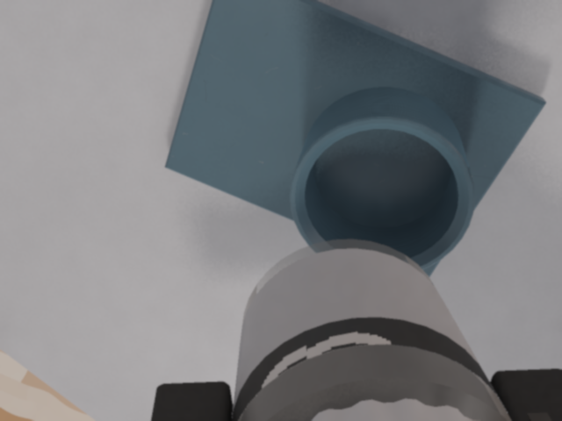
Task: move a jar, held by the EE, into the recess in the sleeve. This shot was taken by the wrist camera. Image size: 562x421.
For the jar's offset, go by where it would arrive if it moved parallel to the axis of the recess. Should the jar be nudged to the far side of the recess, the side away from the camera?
No

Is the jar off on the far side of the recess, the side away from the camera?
Yes

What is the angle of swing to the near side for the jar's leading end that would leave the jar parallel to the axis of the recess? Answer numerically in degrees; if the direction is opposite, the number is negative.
9.4

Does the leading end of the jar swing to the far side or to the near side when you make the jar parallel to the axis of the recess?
Near side
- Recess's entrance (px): [379, 204]
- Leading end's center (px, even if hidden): [341, 325]
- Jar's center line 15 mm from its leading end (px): [353, 382]
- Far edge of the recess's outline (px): [373, 266]
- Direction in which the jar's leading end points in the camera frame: [-0.01, -0.35, 0.94]

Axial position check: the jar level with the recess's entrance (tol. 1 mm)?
No
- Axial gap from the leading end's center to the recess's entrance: 40 mm
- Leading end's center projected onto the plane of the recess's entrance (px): [355, 210]
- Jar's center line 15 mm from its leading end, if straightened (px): [333, 393]
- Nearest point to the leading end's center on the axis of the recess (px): [374, 319]
